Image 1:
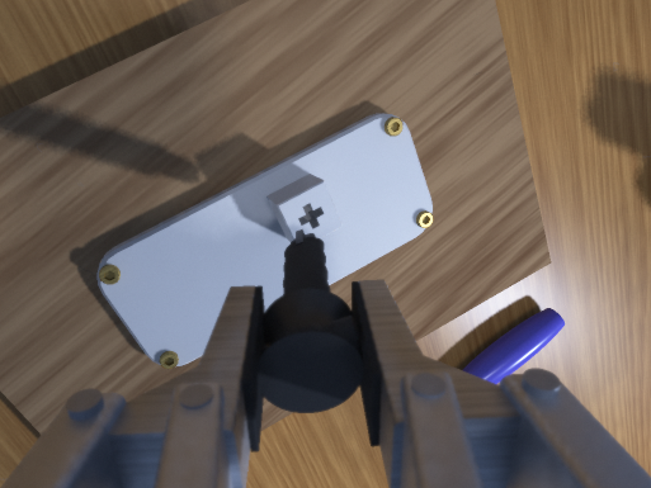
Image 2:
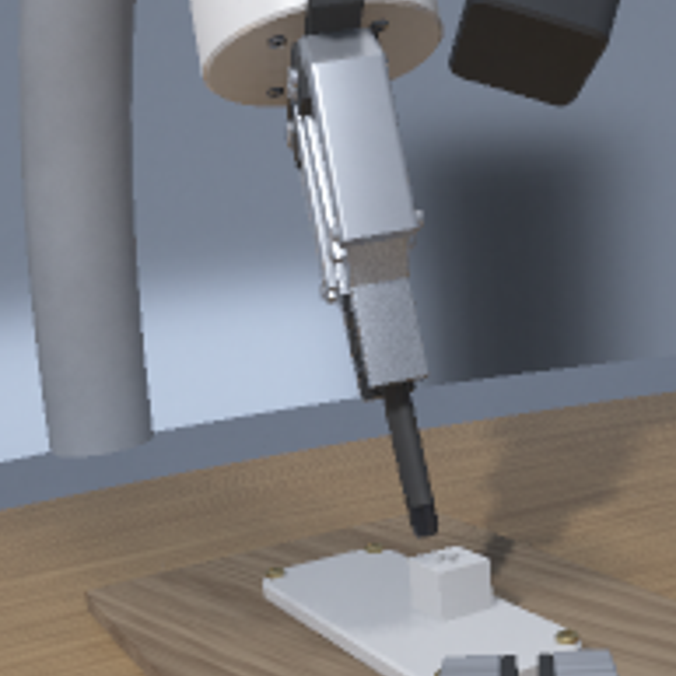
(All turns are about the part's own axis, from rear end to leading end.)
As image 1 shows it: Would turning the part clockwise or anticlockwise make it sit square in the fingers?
clockwise
